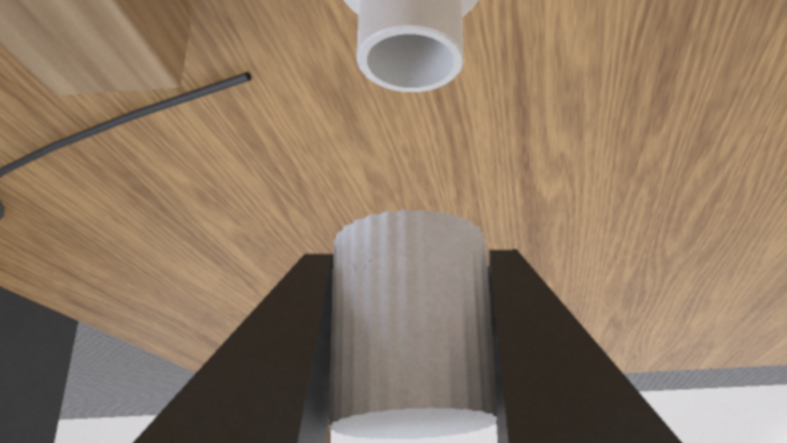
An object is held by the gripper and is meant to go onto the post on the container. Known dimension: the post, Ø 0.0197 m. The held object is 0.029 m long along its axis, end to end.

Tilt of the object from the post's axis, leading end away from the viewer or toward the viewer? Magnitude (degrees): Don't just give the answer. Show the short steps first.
If it were straight, the object would be seen about 68° from end-on
It's seen about 66° from end-on
Its back end leans 68 - 66 = 2° toward the viewer, so its leading end points away from the viewer
So: Away, 2°
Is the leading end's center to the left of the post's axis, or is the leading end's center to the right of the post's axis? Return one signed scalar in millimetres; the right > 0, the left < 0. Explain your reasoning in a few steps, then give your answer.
Leading end at (410, 243), post at (410, 62)
Gap along the axis ≈ 36.5 mm
Pushed straight on, it lands at (410, 61)
Its miss has a component of 0.1 px to the left
Scale that way ≈ 5.42 px/mm
Offset = 0.1 / 5.42 = 0.0 mm
So: 0.0
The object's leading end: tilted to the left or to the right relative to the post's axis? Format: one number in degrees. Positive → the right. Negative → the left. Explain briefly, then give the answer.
Leading end at (410, 243)
20 mm back along its center line: (413, 364)
If it were straight, that would be at (410, 365)
The difference has a component of 3.0 px to the right
At about 6.6 px/mm, that's 3.0 / 6.6 = 0.5 mm
Its back end leans asin(0.5 / 20) = 1° that way, so its leading end points to the left
So: -1
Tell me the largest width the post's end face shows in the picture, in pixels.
107 px
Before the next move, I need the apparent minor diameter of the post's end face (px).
66 px
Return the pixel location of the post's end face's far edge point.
(410, 93)
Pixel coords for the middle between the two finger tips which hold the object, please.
(412, 273)
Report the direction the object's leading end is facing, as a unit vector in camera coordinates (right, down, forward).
[-0.05, -0.90, 0.43]
